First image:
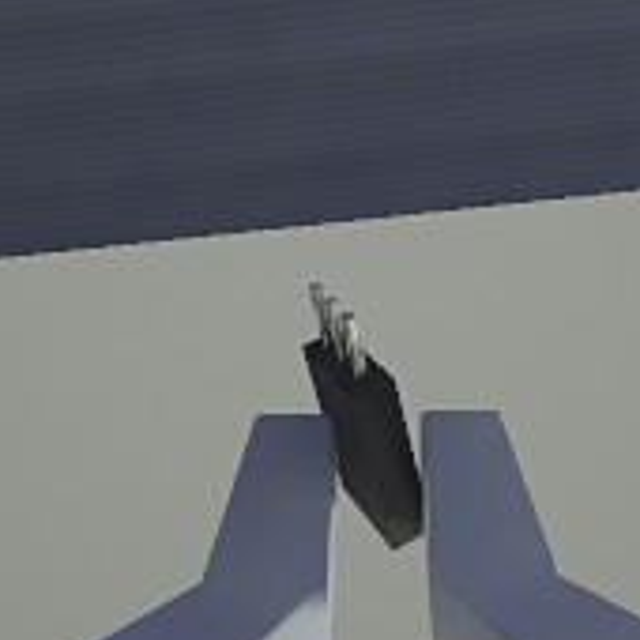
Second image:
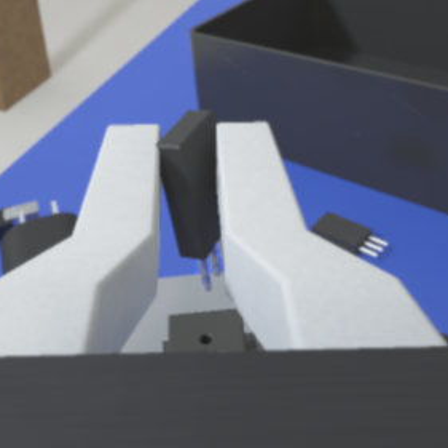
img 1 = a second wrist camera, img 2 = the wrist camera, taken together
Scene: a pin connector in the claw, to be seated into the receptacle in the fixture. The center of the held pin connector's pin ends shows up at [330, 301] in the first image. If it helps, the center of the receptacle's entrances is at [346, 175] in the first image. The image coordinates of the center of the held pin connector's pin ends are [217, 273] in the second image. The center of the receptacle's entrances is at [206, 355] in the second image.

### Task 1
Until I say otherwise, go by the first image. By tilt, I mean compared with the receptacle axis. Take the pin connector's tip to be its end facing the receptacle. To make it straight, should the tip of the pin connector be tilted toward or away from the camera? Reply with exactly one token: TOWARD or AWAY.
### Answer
AWAY
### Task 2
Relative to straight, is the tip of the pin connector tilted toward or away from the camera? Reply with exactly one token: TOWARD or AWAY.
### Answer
TOWARD
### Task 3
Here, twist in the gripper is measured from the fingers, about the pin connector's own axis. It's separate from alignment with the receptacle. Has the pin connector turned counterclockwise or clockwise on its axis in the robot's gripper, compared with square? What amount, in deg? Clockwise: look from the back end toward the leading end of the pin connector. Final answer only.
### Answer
clockwise, 27°
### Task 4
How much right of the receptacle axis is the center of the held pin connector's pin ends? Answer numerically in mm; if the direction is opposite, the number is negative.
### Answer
-3.0
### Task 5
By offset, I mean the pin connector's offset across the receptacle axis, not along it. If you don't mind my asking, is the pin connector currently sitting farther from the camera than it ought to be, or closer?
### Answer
farther
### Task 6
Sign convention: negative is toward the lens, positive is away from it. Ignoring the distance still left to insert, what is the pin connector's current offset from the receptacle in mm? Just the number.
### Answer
2.8
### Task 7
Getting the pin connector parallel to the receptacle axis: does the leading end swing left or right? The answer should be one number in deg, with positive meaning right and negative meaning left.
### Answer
6
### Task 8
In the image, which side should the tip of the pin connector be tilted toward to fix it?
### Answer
Right
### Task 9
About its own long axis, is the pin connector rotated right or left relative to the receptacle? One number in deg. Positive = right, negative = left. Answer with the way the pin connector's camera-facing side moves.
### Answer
27
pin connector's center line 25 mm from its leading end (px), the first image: [384, 503]
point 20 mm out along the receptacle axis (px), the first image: [372, 372]
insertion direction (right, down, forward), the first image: [-0.11, -0.92, -0.38]
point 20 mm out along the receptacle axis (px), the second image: [193, 251]
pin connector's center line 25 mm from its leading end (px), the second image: [185, 132]
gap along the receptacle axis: 13.4 mm
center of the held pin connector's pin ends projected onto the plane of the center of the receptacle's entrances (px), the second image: [225, 341]
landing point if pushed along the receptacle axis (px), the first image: [311, 168]
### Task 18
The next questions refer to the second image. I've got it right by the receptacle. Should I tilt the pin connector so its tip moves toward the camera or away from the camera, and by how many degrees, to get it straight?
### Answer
Tip away from the camera, 3°
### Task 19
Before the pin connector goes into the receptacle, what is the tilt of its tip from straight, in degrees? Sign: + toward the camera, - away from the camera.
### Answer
+3°
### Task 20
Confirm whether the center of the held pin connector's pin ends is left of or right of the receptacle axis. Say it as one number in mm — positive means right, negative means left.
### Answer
3.3
